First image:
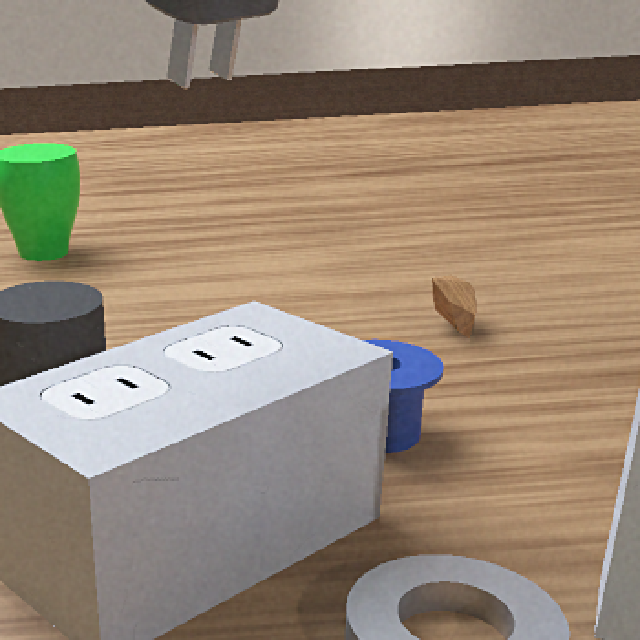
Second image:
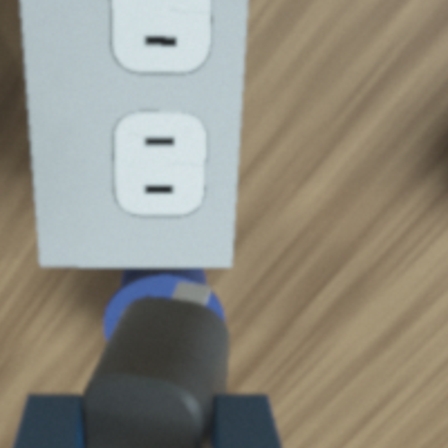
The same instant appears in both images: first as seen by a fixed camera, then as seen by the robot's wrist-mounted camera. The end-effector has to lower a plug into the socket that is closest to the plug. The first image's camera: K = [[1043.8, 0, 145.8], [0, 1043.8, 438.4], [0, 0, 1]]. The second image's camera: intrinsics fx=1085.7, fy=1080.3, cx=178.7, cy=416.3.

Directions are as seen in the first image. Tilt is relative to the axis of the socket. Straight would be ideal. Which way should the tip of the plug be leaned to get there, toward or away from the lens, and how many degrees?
Toward the lens, 11.1°

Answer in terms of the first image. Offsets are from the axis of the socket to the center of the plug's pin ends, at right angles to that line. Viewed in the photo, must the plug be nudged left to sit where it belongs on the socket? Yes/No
No

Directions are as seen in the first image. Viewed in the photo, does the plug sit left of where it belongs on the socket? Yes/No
Yes

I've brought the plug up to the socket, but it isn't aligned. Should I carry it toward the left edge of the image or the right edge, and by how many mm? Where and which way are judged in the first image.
The right edge, 5.2 mm

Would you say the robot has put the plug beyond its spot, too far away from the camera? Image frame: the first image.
Yes

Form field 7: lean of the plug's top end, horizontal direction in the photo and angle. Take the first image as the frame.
Right, 9.2°
